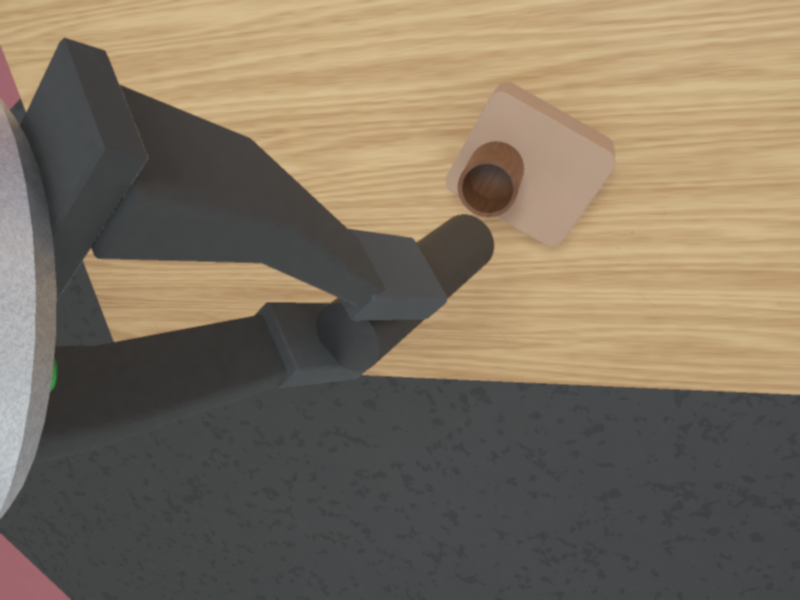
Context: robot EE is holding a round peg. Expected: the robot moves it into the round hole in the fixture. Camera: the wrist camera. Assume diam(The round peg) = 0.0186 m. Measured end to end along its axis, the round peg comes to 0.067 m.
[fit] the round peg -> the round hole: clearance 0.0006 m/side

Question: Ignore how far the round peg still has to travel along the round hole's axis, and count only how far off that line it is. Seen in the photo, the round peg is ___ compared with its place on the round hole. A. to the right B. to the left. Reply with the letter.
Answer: A

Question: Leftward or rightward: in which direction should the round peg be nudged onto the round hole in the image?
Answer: Leftward

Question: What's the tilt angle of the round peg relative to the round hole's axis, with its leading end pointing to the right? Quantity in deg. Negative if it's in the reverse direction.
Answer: 15

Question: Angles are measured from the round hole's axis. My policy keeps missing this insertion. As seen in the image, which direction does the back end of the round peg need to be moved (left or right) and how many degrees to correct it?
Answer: Right, 15 degrees

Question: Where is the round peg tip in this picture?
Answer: [467, 241]

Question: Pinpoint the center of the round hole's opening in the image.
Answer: [487, 188]

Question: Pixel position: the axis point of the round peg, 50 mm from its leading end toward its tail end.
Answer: [383, 308]

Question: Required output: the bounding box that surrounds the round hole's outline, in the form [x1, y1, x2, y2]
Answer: [462, 163, 513, 213]

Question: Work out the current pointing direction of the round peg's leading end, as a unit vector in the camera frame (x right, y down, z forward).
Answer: [0.51, -0.41, 0.75]

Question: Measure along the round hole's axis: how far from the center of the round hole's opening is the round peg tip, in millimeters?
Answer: 50.1 mm

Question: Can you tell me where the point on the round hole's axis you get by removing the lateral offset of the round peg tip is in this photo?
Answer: [465, 240]

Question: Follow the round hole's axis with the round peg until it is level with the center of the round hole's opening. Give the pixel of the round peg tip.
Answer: [489, 190]
